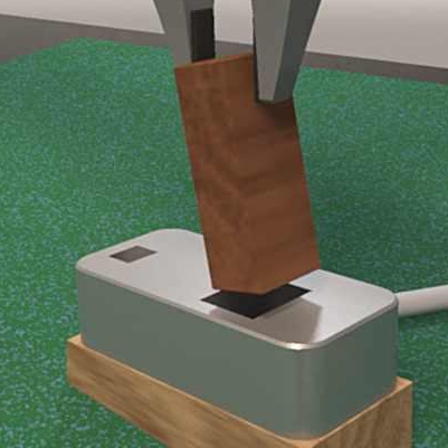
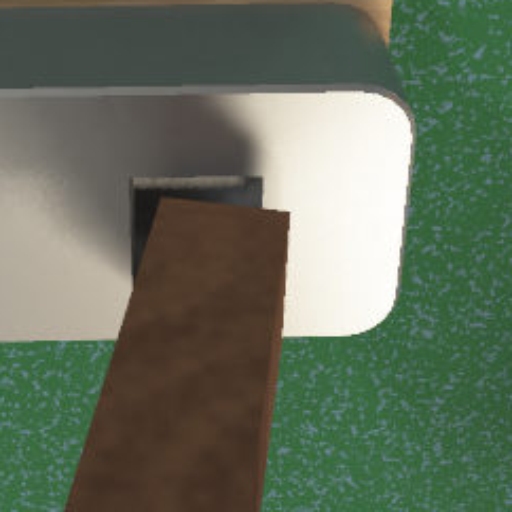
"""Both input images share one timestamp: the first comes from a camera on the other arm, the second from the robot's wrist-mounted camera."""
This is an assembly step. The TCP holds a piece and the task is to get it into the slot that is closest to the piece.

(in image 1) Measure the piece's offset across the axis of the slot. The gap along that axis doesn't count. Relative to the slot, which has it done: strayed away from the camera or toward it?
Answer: toward
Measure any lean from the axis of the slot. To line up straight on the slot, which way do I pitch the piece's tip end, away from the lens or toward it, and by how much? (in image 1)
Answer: Away from the lens, 7°
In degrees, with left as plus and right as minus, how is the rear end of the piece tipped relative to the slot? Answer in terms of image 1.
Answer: +8°
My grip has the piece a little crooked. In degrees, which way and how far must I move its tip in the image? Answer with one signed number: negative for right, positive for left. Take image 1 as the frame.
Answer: 8°
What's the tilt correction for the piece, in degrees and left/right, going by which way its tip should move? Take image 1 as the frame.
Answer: 8° left
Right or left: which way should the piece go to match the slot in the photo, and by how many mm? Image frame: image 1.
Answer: Left, 3.0 mm
